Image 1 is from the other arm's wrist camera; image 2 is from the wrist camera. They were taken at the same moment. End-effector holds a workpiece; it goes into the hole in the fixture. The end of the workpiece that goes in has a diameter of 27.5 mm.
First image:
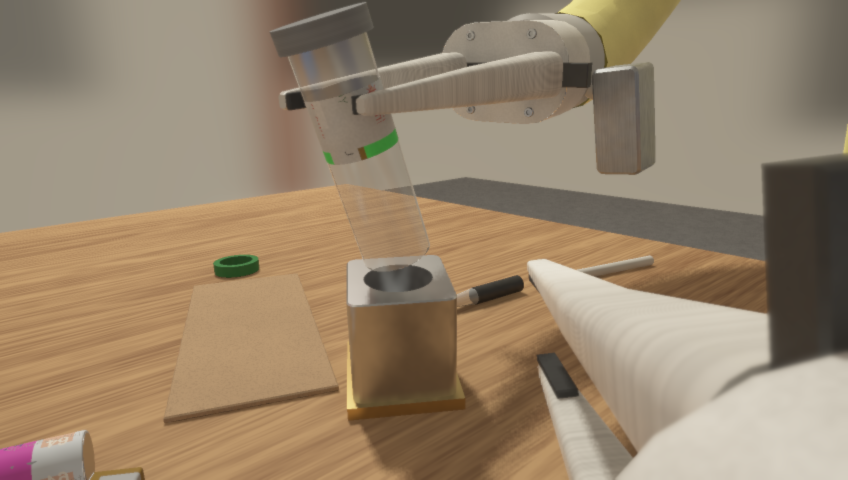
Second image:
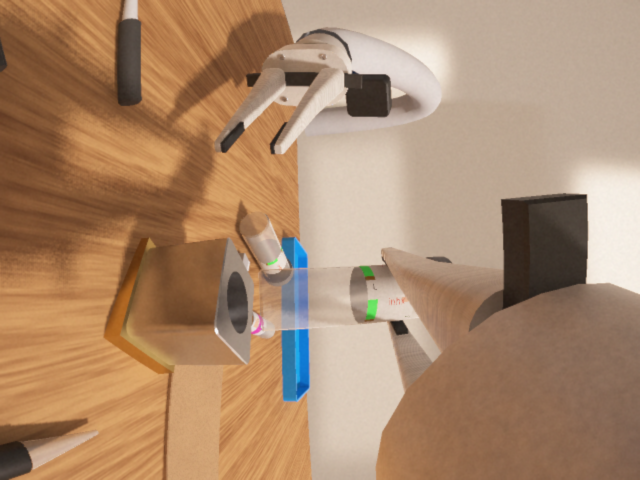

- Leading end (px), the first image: (397, 254)
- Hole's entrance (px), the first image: (398, 277)
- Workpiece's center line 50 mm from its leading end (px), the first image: (358, 137)
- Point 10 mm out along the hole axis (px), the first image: (397, 254)
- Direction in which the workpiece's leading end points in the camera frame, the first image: [0.26, 0.86, 0.44]
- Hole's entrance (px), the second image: (238, 302)
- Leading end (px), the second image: (259, 300)
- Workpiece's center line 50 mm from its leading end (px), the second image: (367, 294)
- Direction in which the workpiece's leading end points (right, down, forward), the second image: [-0.98, 0.02, -0.20]
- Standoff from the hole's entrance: 10.1 mm
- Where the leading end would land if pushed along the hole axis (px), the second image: (238, 302)
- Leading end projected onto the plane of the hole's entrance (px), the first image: (398, 277)
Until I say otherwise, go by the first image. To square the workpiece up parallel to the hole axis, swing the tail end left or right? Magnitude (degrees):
Right, 15°
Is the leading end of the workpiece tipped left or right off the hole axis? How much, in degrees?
Right, 15°
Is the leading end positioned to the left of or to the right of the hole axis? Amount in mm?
Right, 0.1 mm
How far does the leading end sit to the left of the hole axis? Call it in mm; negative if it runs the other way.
-0.1
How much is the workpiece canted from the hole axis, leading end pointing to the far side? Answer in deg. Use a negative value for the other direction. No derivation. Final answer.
7
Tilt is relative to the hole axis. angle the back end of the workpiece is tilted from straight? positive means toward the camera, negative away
+7°
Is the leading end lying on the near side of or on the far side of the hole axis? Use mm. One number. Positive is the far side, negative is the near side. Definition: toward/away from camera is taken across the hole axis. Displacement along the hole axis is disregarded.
-0.2
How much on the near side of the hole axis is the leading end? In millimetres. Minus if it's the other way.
0.2
